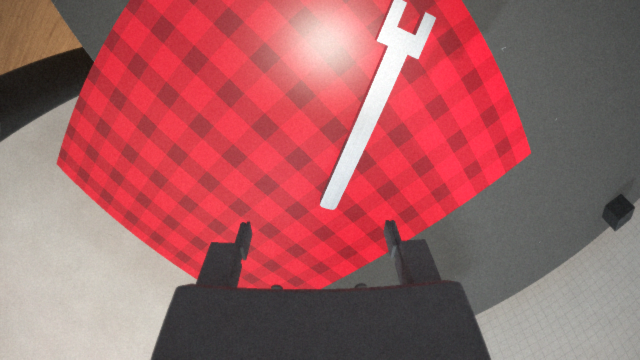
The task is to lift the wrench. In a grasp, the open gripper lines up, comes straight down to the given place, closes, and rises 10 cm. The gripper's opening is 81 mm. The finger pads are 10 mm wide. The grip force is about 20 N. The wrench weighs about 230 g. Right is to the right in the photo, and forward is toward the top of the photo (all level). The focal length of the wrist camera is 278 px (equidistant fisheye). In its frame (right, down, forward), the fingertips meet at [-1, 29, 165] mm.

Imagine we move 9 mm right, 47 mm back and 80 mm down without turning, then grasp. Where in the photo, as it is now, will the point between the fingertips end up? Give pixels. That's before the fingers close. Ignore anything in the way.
[326, 208]

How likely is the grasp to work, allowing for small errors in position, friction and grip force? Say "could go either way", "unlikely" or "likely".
unlikely

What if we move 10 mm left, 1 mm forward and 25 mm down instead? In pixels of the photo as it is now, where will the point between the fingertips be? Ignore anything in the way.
[302, 202]

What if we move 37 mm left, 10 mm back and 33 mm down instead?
[265, 207]
